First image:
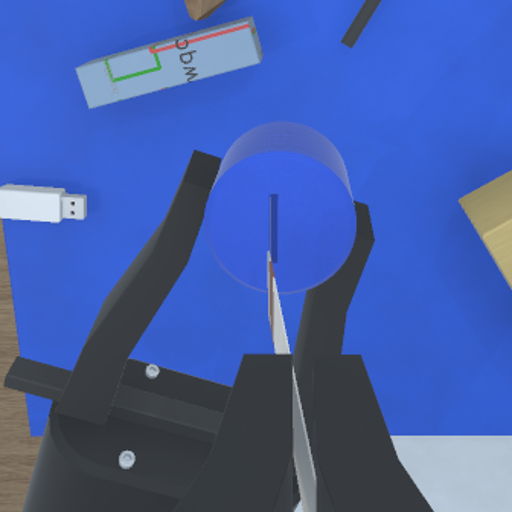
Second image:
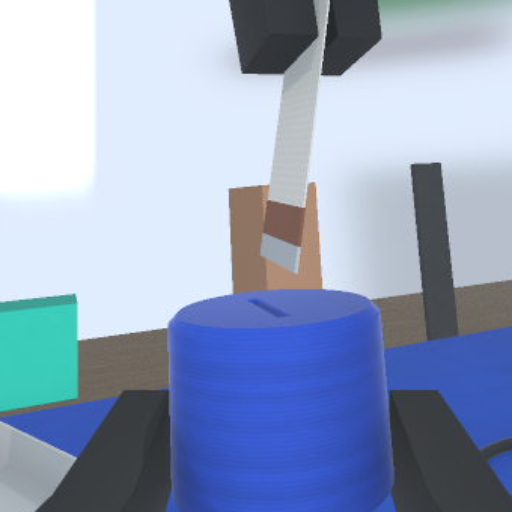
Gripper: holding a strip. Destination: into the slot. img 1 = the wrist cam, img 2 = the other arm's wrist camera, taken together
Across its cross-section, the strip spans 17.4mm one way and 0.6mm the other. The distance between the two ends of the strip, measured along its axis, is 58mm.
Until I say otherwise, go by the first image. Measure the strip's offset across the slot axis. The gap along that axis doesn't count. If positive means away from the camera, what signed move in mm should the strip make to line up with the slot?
-9.5 mm

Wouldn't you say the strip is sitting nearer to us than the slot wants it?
No

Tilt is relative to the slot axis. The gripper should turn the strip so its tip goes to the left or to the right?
So the tip goes to the right.

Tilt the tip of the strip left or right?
Right

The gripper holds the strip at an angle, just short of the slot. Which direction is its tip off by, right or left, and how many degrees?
Left, 10 degrees

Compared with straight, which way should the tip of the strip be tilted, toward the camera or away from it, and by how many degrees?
Away from the camera, 4°

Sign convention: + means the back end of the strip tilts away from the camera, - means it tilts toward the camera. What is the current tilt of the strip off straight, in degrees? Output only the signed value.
+4
